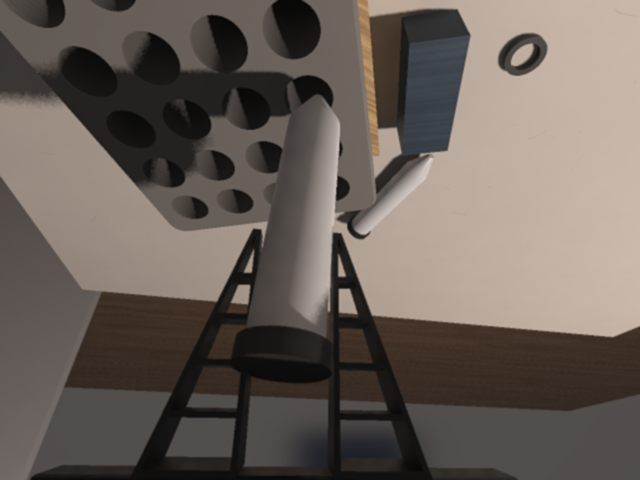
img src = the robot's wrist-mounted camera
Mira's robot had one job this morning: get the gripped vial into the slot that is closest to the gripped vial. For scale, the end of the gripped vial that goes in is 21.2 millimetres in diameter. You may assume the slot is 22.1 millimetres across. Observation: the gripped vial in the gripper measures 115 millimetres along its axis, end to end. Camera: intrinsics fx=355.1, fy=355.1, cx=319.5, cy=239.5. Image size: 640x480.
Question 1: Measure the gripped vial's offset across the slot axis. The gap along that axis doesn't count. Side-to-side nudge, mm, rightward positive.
-4.0 mm

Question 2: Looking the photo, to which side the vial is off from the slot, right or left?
Right

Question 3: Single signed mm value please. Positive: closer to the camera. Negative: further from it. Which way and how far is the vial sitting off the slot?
1.7

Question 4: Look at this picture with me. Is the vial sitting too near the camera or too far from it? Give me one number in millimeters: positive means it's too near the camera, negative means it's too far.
+1.7 mm

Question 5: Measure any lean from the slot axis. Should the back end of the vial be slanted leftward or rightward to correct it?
It should be slanted rightward.

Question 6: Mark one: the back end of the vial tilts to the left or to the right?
left

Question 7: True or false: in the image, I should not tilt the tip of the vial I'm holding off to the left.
False
